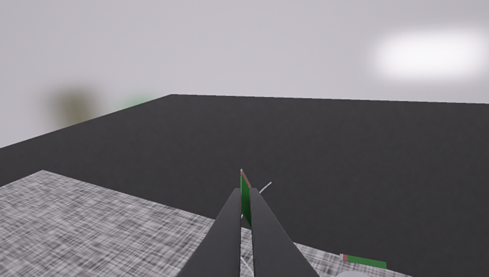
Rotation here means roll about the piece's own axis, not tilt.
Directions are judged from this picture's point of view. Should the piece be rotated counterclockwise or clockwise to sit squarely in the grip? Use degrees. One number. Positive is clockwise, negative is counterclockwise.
26
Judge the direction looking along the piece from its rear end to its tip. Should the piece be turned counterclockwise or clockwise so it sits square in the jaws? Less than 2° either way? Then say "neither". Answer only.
Clockwise
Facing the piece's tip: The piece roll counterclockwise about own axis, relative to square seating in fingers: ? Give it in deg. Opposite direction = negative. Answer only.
-26
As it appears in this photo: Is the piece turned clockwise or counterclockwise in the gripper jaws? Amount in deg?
Counterclockwise, 26°
